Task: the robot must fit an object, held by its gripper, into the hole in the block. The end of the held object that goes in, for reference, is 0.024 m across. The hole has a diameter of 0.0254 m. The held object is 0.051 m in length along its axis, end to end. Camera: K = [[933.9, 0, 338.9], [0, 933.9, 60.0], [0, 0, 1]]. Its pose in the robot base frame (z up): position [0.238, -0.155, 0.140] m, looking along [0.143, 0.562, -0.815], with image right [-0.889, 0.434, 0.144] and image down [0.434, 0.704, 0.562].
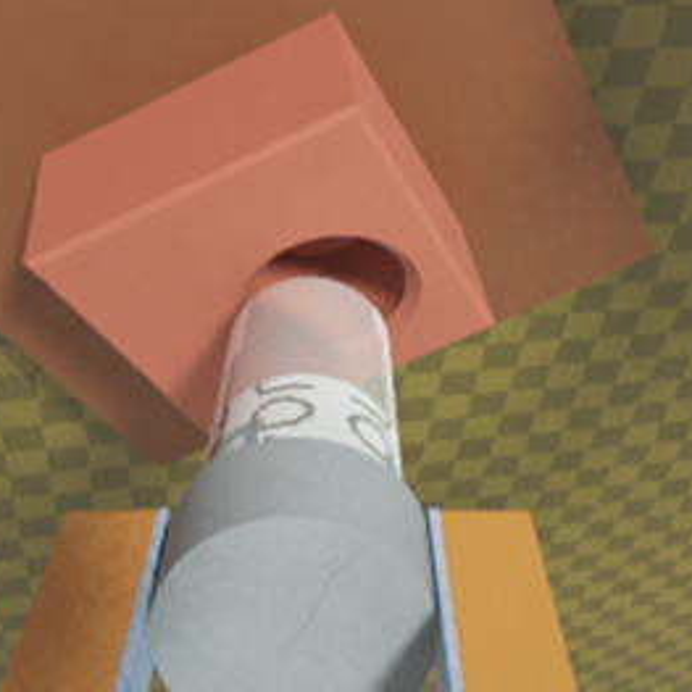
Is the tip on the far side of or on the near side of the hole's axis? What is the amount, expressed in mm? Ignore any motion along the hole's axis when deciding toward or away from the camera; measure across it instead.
far side, 0.1 mm

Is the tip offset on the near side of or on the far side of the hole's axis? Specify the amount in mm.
far side, 0.1 mm

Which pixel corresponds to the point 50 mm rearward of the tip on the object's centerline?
(294, 626)

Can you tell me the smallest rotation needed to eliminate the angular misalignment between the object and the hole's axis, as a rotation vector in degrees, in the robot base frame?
[-20, 1, 0]

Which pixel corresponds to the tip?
(309, 345)

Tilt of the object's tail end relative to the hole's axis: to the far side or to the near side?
near side

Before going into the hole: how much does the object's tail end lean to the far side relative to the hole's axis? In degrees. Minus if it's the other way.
-20

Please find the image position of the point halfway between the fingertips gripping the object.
(298, 542)

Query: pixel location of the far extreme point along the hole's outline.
(338, 352)

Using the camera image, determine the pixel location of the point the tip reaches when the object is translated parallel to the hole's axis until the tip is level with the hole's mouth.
(304, 307)

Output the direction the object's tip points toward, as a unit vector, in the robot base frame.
[0.02, 0.35, -0.94]

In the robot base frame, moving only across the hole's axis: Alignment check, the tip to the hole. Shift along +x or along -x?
-x

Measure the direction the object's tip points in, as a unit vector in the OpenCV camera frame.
[0.00, -0.27, 0.96]

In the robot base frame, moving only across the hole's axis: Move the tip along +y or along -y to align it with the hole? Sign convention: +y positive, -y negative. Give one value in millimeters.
1.4

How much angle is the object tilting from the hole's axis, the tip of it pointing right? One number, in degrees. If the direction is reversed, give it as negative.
6

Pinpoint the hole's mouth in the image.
(331, 301)

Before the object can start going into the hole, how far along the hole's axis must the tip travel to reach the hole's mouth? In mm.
7.4 mm
